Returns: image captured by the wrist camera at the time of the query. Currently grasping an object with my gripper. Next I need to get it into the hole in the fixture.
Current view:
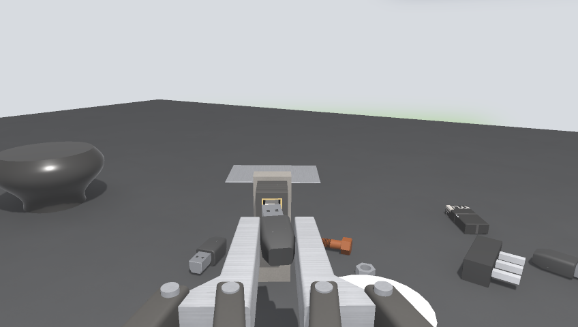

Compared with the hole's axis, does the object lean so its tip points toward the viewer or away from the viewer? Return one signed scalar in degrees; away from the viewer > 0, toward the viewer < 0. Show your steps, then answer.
If it were straight, the object would be seen about 23° from end-on
It's seen about 30° from end-on
Its rear end leans 30 - 23 = 7° away from the viewer, so its tip points toward the viewer
Answer: -7
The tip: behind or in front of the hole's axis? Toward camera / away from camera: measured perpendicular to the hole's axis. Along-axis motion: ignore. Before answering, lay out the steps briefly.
Tip at (271, 211), hole at (271, 207)
Gap along the axis ≈ 15.1 mm
Pushed straight in, it lands at (271, 199)
Its miss has a component of 8.1 px toward the viewer
Scale that way ≈ 1.98 px/mm
Offset = 8.1 / 1.98 = 4.1 mm
Answer: In front
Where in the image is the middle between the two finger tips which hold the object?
(277, 237)
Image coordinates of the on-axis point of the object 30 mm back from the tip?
(279, 252)
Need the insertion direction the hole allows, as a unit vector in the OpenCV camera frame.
[-0.02, -0.28, 0.96]
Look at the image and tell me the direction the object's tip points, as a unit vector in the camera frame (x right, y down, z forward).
[-0.14, -0.39, 0.91]
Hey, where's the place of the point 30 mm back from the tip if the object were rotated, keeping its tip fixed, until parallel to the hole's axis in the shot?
(269, 244)
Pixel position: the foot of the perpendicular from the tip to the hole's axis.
(271, 220)
